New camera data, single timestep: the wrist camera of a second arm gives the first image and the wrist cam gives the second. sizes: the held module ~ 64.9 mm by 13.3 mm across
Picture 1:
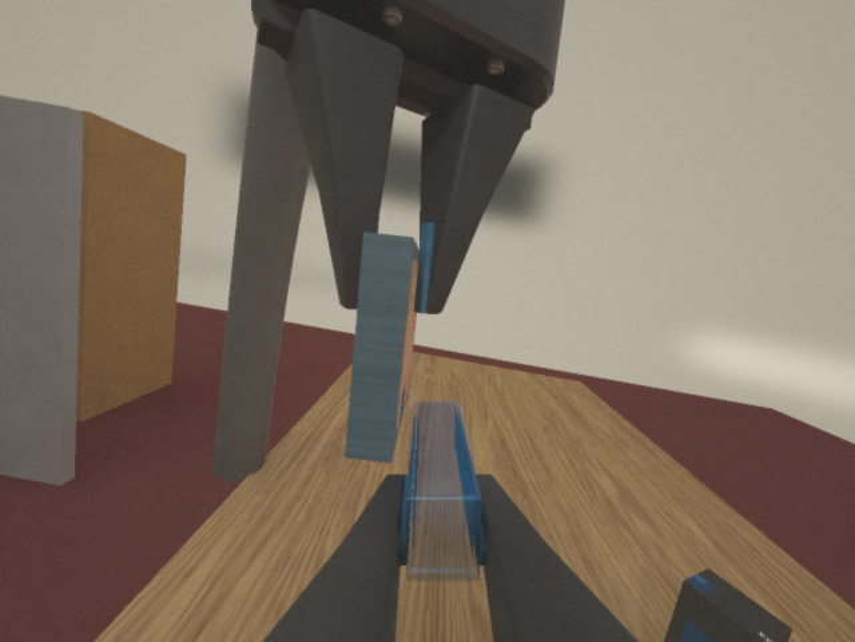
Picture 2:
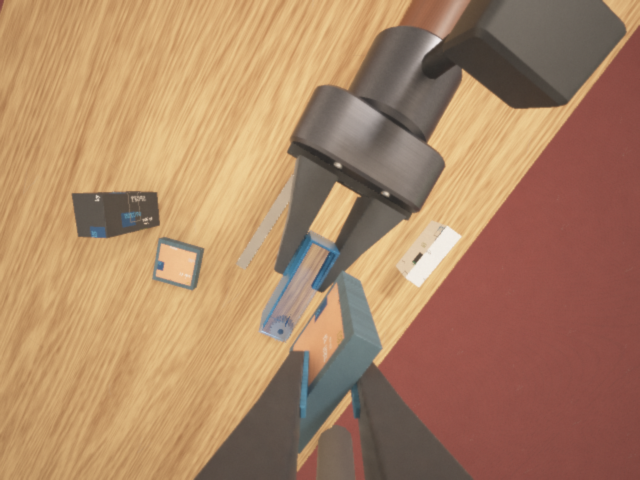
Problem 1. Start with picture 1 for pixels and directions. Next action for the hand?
Swing the held module's back end 6° left, pivoting on its leading end. Shift the held module 0.0201 m right and 0.0045 m toward the camera. Then push it straight in.
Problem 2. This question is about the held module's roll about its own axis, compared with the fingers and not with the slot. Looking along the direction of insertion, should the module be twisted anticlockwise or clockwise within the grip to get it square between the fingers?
anticlockwise
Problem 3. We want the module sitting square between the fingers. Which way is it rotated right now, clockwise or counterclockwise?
Right now it's rotated clockwise, by 30°.
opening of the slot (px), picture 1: (439, 436)
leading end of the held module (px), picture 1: (384, 418)
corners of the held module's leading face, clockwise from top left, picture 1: (379, 390), (408, 393), (391, 463), (344, 458)
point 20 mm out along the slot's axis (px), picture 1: (439, 382)
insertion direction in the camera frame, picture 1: [0.00, 0.99, 0.14]
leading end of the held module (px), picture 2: (323, 315)
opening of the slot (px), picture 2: (298, 294)
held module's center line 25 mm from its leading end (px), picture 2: (324, 340)
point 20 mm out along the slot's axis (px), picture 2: (298, 311)
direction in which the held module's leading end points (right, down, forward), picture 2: [0.01, -0.28, 0.96]
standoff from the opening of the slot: 0.0053 m
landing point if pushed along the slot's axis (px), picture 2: (322, 311)
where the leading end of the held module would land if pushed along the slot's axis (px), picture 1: (384, 431)
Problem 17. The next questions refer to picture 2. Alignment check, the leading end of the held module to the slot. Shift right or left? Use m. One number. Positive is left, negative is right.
0.0143
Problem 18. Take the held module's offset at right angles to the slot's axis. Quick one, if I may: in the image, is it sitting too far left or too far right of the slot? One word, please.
right
